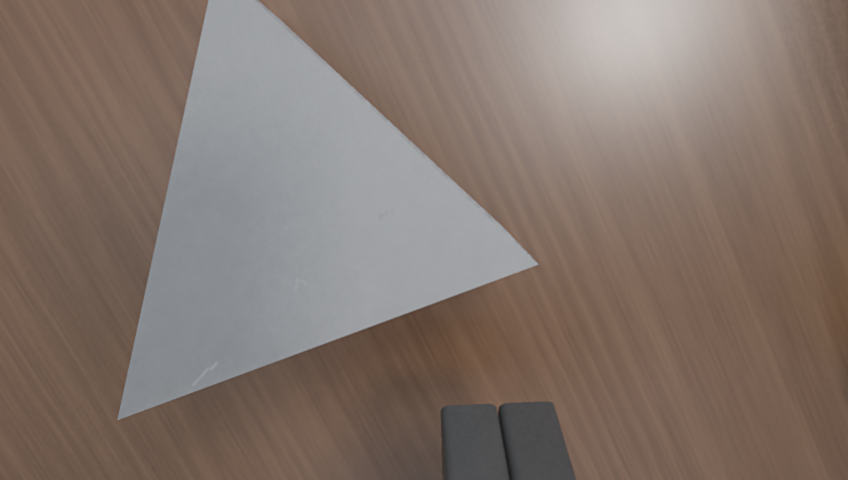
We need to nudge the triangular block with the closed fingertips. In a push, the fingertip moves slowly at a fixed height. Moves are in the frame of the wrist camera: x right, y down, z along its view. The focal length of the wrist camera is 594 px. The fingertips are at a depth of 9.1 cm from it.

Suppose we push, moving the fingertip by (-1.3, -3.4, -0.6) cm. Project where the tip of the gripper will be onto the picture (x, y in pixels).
(411, 229)

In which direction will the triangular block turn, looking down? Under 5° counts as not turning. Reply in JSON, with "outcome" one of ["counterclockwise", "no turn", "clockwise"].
{"outcome": "counterclockwise"}
